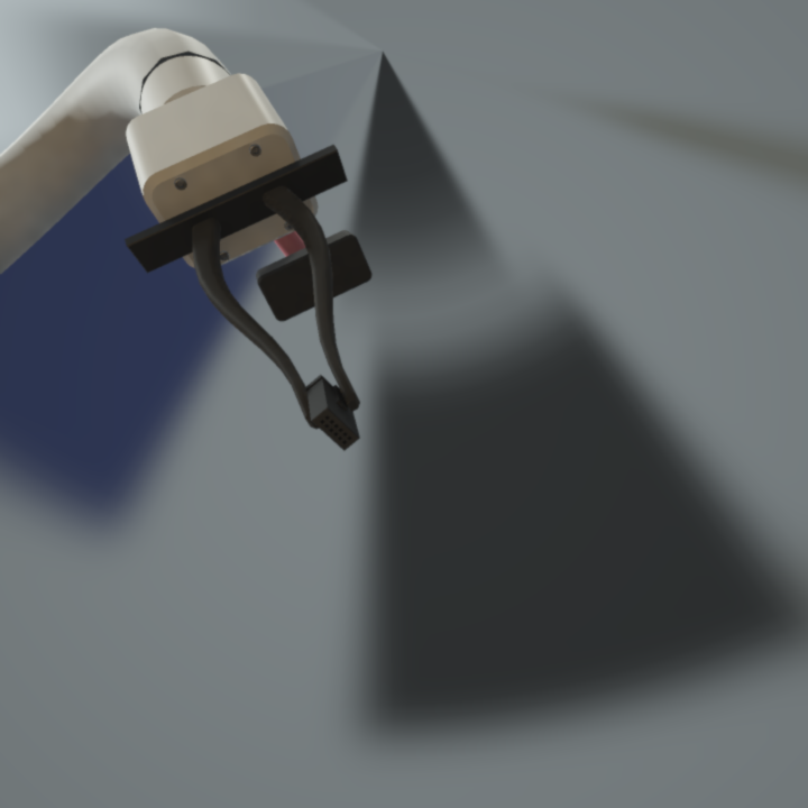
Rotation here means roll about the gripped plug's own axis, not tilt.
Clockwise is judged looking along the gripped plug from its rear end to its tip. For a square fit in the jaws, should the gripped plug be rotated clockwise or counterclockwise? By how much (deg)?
17 degrees counterclockwise
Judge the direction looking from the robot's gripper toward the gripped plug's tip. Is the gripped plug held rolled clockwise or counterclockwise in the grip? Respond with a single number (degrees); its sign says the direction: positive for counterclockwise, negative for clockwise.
-17
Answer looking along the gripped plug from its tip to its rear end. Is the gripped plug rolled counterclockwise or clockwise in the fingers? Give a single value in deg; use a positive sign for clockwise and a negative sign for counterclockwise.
-17
